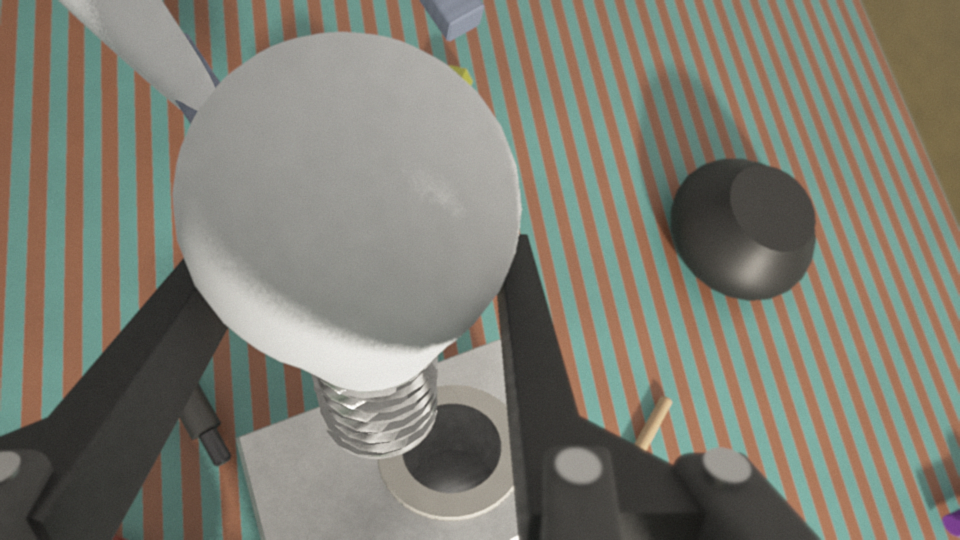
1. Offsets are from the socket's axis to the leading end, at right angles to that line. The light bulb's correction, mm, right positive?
16.2 mm

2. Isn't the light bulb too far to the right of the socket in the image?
No

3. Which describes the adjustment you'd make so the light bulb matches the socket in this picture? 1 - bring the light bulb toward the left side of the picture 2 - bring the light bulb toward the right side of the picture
2

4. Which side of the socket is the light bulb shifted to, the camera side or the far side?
The camera side, 5.3 mm.
